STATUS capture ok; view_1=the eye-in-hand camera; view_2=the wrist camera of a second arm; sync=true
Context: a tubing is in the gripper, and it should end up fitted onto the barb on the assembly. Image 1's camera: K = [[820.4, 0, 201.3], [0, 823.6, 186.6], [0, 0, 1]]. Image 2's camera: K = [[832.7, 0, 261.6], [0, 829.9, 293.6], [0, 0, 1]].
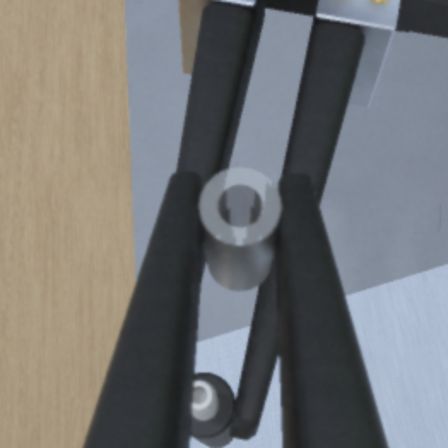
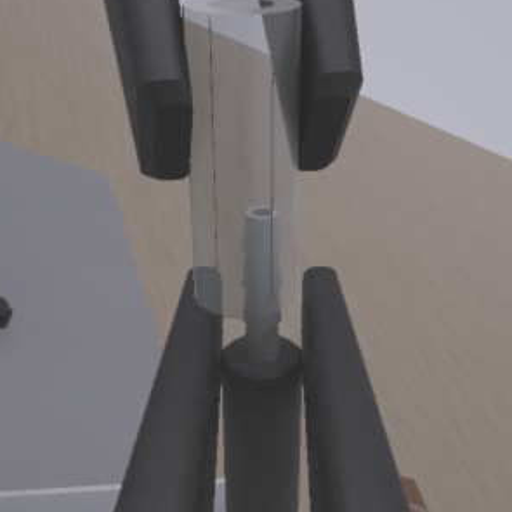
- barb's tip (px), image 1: [198, 395]
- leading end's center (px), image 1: [239, 259]
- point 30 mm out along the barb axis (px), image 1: [189, 377]
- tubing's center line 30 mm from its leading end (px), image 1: [240, 210]
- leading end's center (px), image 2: [244, 294]
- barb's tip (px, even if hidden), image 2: [262, 212]
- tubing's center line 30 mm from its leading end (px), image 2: [241, 27]
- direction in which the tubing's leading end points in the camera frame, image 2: [0.00, 0.88, 0.48]
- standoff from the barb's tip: 0.2 mm
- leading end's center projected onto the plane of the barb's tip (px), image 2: [244, 295]
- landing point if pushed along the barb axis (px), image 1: [239, 259]
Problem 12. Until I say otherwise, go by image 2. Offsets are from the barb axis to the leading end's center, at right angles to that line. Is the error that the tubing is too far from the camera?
No
